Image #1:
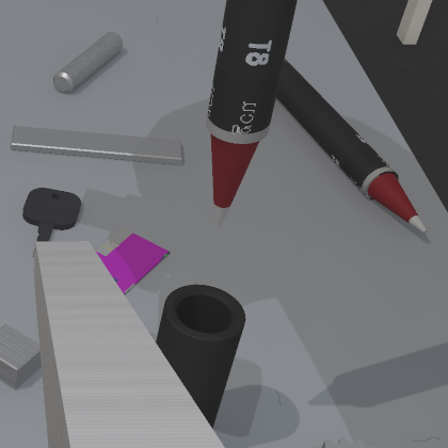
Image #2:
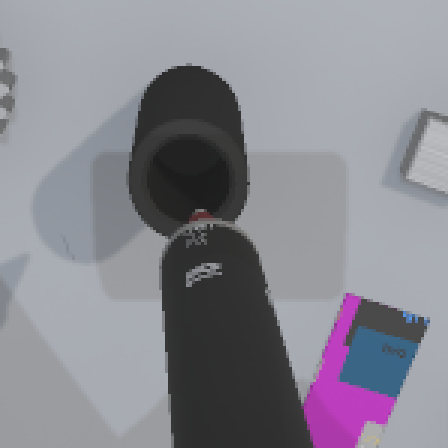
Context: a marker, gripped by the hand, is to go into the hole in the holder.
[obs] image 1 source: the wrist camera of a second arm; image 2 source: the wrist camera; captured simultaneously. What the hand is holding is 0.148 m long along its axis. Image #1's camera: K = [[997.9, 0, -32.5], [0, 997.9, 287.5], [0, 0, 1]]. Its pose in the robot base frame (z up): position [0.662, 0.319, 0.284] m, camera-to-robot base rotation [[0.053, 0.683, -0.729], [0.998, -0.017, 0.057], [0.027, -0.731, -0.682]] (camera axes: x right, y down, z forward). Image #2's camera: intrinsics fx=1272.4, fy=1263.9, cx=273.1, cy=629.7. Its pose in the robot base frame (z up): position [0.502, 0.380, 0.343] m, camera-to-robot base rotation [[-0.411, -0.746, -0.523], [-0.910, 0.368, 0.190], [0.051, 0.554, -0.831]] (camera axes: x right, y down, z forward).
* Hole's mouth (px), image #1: (204, 311)
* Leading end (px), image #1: (217, 225)
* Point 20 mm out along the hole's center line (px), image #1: (217, 264)
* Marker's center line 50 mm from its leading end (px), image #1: (247, 75)
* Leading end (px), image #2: (200, 212)
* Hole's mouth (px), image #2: (188, 182)
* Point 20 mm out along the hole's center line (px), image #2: (188, 208)
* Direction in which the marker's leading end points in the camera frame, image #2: [-0.10, -0.55, 0.83]
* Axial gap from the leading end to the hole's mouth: 37 mm
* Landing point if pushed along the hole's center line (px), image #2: (199, 163)
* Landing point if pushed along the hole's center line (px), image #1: (194, 316)
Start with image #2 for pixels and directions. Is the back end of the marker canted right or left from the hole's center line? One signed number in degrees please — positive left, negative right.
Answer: -2.6
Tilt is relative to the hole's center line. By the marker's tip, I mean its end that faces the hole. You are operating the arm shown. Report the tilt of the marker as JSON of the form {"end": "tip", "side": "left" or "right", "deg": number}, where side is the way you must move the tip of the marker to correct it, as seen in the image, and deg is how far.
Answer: {"end": "tip", "side": "right", "deg": 2.6}
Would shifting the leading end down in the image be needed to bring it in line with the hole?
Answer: Yes
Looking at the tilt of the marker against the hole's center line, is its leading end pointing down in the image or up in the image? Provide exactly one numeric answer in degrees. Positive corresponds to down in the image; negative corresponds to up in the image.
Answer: 0.3
